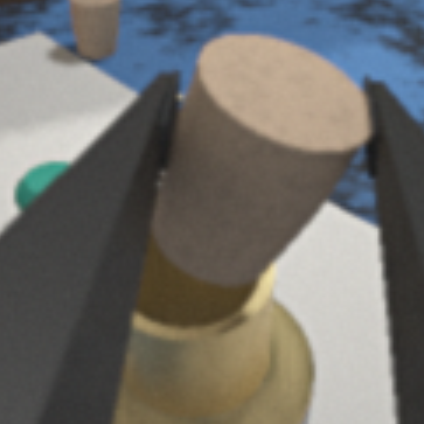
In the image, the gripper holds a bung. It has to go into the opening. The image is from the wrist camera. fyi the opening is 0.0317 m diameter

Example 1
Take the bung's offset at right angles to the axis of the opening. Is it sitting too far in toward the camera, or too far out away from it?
Too far in toward the camera

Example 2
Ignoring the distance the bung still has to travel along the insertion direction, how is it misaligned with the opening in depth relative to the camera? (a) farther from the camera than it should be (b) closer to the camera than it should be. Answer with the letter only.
b

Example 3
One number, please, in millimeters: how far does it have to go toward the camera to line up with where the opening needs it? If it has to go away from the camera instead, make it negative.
-4.6 mm

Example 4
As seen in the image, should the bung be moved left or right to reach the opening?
Left

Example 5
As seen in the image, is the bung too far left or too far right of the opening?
Too far right

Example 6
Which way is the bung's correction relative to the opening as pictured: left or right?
Left

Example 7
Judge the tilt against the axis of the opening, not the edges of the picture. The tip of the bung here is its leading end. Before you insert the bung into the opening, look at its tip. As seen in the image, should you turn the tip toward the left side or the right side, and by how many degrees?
The right side, 20.7 degrees

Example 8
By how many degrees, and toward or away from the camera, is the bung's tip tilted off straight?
7.5 degrees, toward the camera.

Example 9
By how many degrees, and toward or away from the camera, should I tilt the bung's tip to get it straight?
7.5 degrees, away from the camera.

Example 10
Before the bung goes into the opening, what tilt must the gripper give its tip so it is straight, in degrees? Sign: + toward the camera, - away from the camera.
-7.5°
